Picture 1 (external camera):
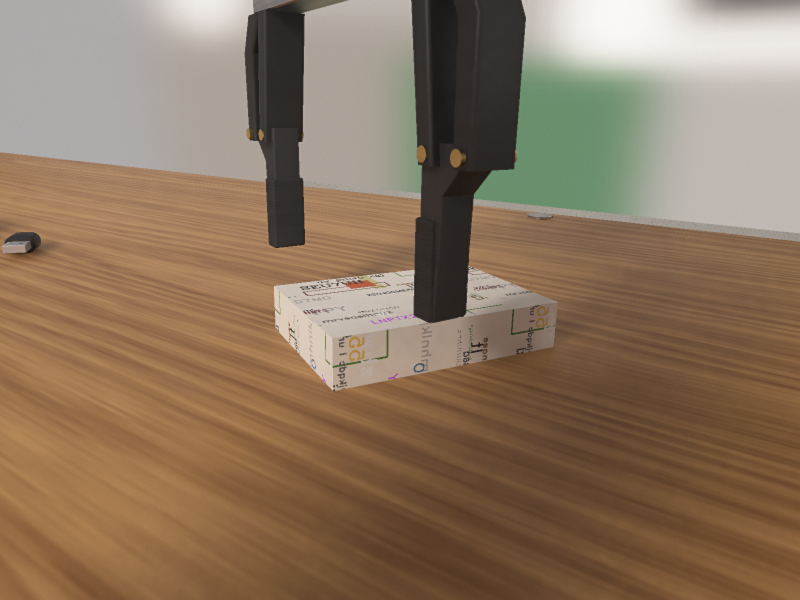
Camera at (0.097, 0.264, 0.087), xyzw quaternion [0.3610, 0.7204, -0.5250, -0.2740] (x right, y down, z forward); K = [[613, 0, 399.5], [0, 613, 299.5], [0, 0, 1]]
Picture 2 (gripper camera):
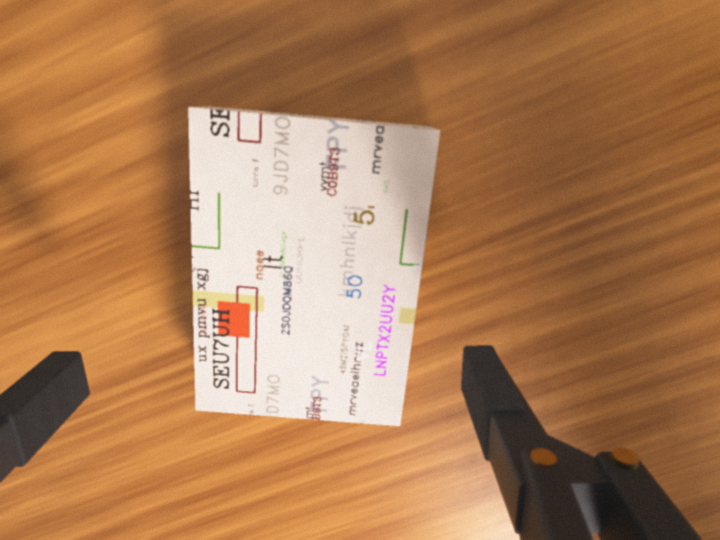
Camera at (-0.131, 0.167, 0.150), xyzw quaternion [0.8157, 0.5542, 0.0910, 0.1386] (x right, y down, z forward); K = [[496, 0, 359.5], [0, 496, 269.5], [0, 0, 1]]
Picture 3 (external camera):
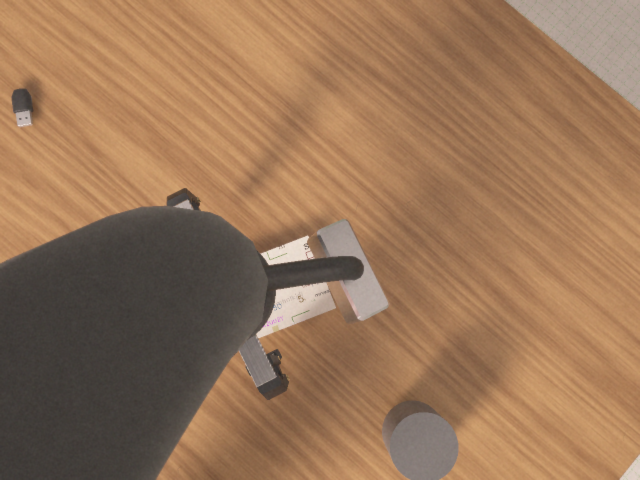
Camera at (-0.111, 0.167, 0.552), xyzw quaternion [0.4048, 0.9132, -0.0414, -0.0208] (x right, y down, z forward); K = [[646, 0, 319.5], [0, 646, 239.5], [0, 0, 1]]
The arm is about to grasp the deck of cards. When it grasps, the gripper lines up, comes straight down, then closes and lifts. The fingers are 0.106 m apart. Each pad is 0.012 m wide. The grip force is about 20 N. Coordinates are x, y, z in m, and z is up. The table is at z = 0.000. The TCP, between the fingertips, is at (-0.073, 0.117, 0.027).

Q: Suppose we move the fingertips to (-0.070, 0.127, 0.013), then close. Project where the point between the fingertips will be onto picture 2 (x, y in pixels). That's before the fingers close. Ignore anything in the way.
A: (313, 342)

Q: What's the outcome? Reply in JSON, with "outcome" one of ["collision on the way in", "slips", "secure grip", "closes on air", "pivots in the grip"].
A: {"outcome": "secure grip"}
